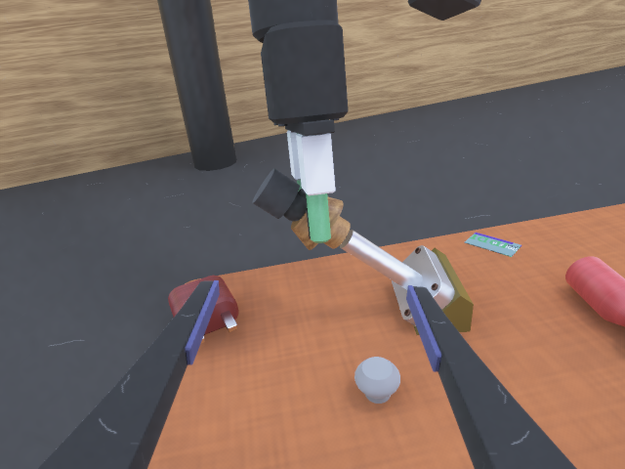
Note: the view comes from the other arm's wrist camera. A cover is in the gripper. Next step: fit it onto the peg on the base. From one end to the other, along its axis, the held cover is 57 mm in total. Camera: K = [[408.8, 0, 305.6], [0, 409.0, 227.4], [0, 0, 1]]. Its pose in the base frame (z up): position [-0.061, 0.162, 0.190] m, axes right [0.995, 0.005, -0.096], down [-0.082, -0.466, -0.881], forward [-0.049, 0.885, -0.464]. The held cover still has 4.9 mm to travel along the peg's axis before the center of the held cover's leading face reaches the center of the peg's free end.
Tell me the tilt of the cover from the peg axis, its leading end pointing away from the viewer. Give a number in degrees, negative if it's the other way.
-1
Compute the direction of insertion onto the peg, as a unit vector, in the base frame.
[0.76, 0.00, -0.66]
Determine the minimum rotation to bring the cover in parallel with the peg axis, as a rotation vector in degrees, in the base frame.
[1, 0, 1]
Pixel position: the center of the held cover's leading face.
(340, 235)
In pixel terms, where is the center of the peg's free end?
(346, 238)
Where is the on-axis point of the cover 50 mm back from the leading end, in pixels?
(273, 192)
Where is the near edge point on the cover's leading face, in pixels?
(345, 238)
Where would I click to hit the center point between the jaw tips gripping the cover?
(315, 231)
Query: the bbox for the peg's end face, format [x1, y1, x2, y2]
[339, 229, 353, 248]
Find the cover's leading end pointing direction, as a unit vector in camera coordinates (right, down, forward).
[0.82, 0.52, 0.25]
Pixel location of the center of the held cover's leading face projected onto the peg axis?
(340, 234)
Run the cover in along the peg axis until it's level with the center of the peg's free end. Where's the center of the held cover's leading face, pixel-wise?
(347, 239)
